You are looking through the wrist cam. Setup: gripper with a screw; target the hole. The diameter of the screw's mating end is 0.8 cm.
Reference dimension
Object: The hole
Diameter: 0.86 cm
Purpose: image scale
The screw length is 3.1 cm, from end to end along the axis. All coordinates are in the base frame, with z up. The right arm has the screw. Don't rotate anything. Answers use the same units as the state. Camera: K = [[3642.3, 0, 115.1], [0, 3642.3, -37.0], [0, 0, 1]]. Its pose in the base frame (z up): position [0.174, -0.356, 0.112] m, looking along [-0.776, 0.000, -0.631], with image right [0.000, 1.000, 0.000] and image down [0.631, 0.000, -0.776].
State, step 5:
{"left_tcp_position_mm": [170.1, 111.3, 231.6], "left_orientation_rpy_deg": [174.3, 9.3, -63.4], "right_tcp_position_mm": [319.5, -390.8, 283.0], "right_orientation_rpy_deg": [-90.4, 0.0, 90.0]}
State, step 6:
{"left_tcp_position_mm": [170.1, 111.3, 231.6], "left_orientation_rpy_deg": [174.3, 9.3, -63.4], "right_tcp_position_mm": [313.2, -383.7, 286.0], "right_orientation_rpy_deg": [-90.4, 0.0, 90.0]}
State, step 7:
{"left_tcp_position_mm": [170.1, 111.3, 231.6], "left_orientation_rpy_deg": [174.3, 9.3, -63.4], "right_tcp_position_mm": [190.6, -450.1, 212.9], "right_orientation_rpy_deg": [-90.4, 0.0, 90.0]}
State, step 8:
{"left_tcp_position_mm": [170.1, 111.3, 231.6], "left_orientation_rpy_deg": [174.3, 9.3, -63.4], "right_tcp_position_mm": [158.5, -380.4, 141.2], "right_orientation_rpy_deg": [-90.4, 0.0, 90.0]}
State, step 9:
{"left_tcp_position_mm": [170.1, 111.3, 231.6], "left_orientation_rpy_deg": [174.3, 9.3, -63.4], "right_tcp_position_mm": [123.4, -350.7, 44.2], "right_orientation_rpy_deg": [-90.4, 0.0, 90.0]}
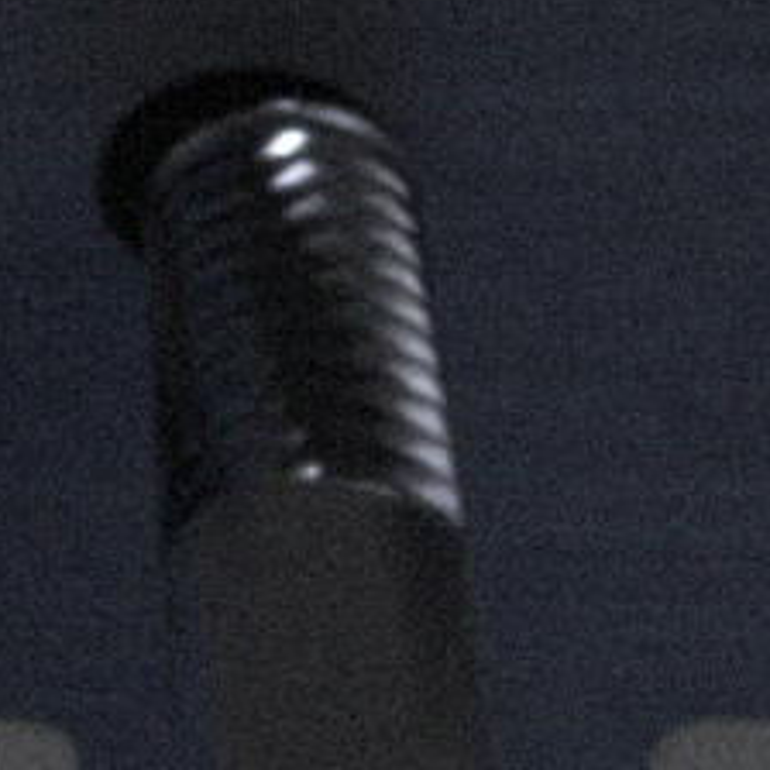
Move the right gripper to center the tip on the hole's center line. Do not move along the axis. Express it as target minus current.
[0.0, -1.0, 0.4]
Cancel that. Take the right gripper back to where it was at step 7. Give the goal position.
[190.6, -450.1, 212.9]
